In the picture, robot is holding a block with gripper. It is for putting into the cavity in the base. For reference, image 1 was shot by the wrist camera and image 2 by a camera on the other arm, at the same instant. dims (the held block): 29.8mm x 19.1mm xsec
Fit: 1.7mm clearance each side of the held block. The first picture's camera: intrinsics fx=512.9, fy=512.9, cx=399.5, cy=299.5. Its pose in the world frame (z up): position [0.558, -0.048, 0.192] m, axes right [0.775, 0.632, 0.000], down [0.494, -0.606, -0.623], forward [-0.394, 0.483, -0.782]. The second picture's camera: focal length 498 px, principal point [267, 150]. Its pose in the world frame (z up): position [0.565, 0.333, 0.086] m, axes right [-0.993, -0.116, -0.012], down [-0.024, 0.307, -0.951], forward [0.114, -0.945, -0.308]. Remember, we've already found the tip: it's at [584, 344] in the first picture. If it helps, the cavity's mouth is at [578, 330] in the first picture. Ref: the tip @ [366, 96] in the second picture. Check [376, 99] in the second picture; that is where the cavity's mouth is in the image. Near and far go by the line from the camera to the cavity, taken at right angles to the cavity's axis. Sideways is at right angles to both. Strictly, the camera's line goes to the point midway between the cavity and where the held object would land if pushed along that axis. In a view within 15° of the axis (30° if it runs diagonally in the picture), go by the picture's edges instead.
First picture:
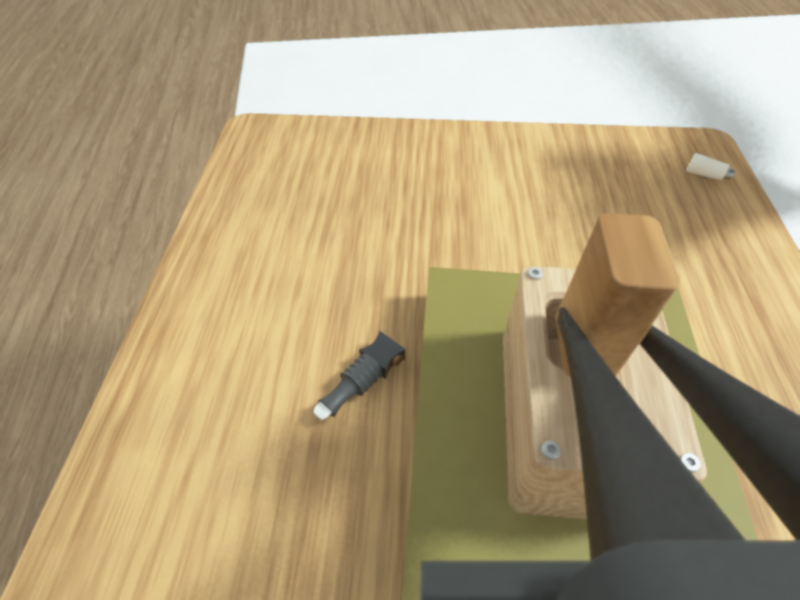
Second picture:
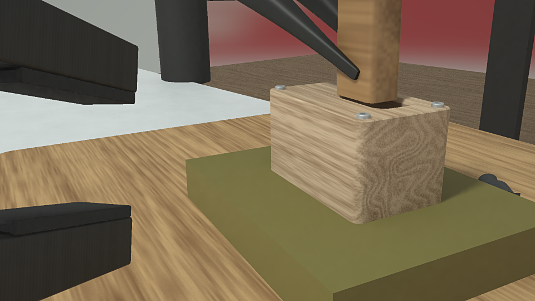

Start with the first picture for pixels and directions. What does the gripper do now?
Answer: Shift the block 4.2 mm left and 5.5 mm farther from the camera. Then guide it straight in.
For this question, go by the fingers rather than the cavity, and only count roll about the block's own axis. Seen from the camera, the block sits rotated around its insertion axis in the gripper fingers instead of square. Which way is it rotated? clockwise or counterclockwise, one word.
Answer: clockwise
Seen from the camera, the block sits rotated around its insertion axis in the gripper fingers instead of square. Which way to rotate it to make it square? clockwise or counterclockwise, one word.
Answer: counterclockwise
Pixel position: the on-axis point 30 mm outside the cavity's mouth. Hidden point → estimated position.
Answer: [602, 278]
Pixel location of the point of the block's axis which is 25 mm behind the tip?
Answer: [607, 303]
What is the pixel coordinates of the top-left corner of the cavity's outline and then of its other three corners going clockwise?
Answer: [545, 294], [602, 298], [615, 370], [552, 365]
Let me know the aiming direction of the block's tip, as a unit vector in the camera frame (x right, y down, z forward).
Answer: [-0.02, 0.62, 0.78]
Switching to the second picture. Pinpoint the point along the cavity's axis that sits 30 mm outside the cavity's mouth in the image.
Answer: [379, 38]
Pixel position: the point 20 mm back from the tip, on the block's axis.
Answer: [367, 57]
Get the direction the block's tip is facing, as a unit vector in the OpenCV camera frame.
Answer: [0.03, 0.95, 0.32]
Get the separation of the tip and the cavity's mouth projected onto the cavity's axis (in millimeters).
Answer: 0.3
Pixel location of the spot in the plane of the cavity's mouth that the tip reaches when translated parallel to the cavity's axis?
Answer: [366, 97]
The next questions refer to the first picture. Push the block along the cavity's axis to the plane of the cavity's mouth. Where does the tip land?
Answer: [584, 345]
